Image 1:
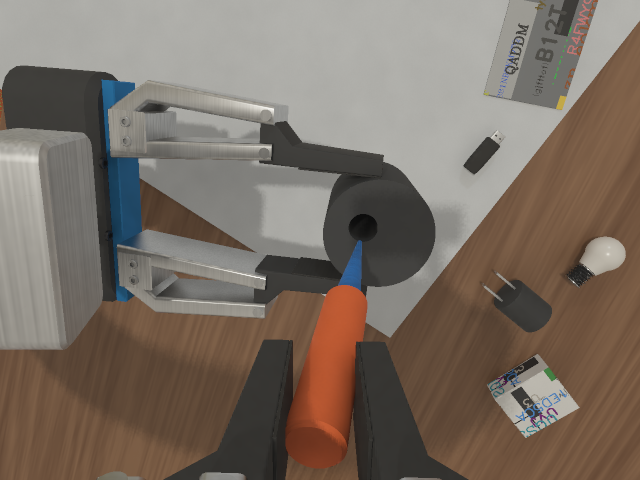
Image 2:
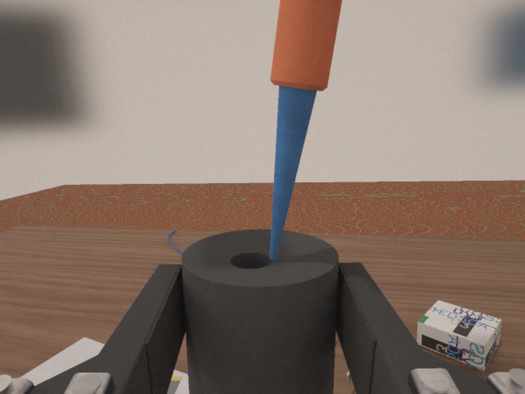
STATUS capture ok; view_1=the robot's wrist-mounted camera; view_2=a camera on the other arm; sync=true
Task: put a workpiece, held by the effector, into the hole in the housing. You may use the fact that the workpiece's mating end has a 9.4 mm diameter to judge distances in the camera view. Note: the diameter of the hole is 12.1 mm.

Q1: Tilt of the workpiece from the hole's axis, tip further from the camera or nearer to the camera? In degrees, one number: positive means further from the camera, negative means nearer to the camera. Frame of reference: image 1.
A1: -6.3
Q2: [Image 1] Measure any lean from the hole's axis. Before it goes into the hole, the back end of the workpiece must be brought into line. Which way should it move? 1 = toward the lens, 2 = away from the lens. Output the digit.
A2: 1
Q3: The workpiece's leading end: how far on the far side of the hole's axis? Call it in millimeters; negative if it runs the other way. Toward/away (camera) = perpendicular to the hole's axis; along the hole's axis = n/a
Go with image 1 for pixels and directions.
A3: +5.9
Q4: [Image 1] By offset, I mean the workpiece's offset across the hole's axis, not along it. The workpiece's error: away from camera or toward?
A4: Away from the camera.
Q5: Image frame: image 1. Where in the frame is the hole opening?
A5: (363, 228)
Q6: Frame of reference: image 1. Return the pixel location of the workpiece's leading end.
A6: (359, 242)
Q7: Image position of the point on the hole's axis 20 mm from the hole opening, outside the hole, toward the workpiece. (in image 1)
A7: (364, 242)
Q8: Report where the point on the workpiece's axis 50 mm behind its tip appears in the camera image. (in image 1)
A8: (344, 308)
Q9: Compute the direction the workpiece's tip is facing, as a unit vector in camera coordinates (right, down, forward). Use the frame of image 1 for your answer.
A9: [0.18, -0.41, 0.89]
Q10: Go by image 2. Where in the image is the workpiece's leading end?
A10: (272, 258)
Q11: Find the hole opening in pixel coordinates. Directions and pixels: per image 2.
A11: (251, 260)
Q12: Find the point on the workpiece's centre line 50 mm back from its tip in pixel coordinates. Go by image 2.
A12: (300, 71)
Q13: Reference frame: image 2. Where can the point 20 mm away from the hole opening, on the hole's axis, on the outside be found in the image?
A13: (250, 191)
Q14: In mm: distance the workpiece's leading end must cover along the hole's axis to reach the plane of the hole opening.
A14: 0.9 mm
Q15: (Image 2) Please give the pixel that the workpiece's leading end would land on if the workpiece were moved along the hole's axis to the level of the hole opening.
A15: (272, 261)
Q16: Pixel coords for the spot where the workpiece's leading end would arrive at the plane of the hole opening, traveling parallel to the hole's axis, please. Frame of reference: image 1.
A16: (359, 241)
